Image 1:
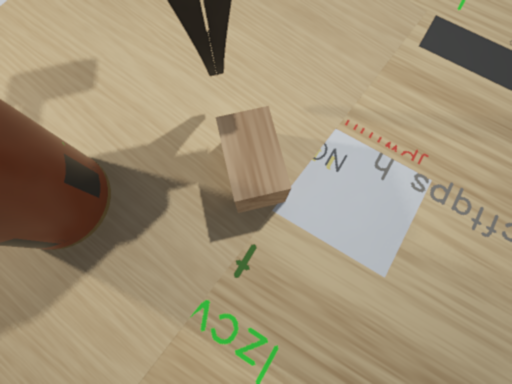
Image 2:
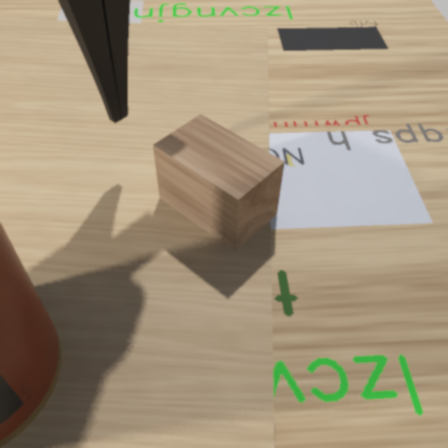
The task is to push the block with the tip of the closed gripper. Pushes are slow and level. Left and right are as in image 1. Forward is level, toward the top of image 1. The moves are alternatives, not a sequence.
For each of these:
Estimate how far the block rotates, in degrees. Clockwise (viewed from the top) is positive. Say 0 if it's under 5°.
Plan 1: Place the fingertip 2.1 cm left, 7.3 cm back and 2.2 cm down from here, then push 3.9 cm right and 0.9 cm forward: 0
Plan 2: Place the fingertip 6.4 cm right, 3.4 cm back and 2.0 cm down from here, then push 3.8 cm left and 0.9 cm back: -28
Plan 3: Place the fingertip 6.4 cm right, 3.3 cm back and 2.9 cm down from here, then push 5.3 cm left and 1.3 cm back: -51
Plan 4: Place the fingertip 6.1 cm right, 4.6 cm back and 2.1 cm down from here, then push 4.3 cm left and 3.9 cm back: 45
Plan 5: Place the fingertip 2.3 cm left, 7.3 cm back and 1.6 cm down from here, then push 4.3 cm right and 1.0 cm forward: 0
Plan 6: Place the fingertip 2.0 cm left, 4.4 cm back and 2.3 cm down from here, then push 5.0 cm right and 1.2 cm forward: 46
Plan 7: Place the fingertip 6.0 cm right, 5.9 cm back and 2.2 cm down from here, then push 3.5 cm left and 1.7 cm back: 41
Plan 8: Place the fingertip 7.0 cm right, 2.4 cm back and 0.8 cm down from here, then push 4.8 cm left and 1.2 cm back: -29
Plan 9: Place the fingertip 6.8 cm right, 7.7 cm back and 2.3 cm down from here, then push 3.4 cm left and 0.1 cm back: 30
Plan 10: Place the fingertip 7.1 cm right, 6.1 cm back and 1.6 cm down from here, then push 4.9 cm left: 0
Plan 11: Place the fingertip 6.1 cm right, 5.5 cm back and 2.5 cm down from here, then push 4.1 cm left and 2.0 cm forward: -35
